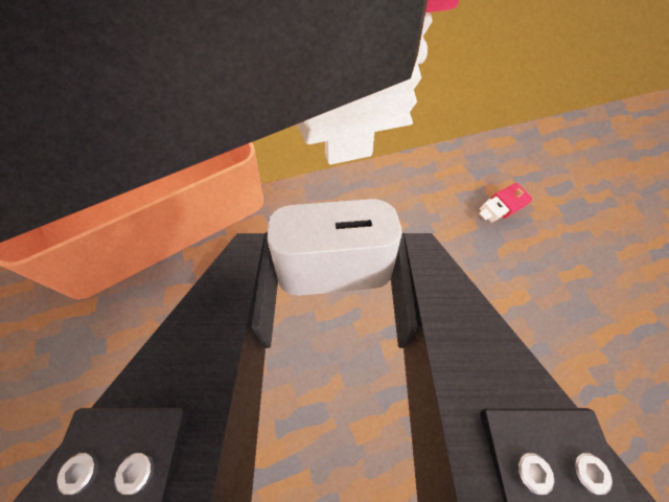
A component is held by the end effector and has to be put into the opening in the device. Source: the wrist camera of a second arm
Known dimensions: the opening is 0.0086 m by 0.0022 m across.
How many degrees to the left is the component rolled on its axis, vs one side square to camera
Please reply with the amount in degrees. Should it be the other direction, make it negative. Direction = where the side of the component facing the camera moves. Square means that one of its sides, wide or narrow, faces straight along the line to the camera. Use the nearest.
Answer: -21
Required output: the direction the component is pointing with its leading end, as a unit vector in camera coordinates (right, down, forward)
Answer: [0.01, 0.63, 0.78]
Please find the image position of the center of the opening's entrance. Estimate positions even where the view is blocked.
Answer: (353, 224)
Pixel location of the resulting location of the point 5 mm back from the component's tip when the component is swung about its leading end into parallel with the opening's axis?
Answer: (349, 131)
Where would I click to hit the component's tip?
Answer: (348, 157)
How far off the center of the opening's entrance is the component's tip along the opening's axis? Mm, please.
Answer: 19.0 mm
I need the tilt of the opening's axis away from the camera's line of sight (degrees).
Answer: 44°
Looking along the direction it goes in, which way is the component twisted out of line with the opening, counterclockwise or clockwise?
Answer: It's twisted 13° counterclockwise out of line.
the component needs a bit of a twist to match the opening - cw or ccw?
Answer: cw
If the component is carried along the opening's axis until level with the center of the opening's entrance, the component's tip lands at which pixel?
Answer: (346, 228)
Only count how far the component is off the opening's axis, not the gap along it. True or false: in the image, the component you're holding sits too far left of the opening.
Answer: True
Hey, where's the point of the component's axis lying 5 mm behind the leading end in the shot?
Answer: (349, 131)
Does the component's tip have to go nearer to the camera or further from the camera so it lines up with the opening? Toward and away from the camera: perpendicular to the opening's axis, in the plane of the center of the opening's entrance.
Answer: further
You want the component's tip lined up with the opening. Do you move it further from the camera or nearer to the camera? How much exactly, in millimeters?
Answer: further, 1.4 mm
